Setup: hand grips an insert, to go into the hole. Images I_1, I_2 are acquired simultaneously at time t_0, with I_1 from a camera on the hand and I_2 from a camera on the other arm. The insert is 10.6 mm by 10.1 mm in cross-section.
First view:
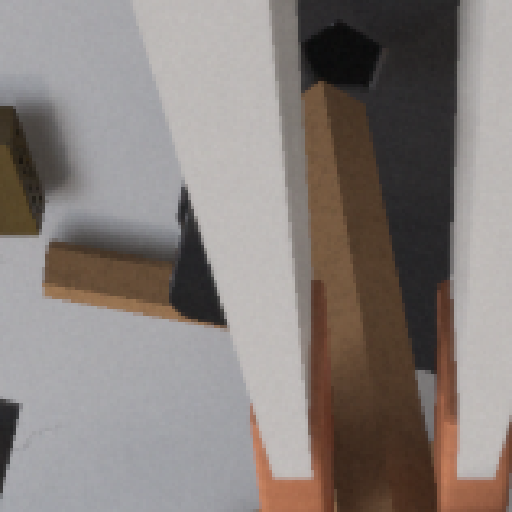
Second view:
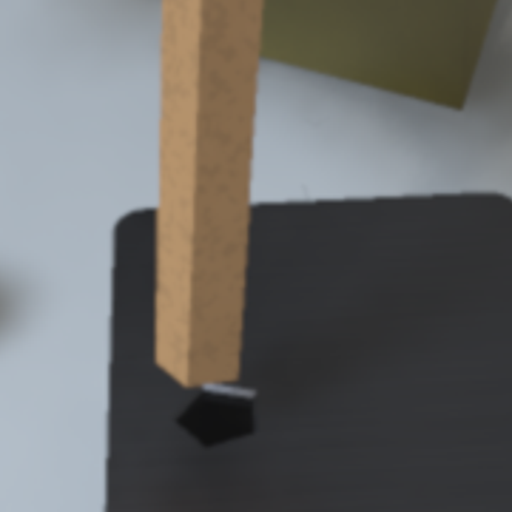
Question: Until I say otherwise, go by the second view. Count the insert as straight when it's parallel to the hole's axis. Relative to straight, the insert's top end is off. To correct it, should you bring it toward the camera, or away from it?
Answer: toward
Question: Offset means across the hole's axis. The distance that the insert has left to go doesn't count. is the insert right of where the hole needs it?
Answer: no
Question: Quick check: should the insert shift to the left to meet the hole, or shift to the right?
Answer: It should shift to the right.
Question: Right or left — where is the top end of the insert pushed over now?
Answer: It is pushed over to the right.
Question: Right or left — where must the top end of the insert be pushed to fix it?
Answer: It must be pushed to the left.
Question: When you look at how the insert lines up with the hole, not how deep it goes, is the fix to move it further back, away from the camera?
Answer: Yes
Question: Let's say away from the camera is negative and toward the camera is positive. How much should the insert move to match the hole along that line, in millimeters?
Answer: -1.0 mm
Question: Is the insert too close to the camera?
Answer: Yes.
